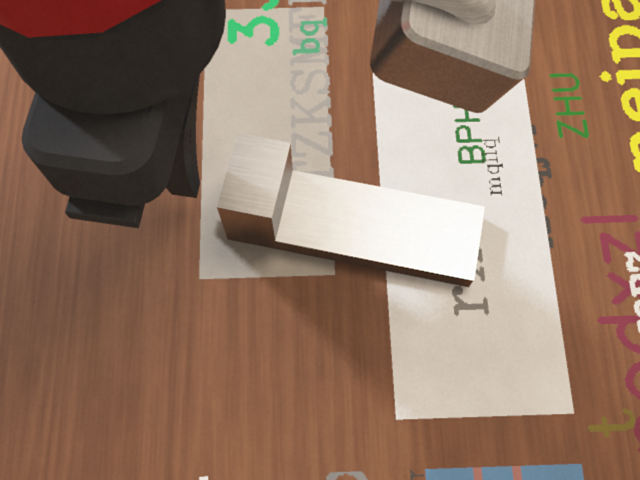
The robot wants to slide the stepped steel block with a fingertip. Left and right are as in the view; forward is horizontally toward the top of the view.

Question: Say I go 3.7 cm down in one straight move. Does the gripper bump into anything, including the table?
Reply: Yes
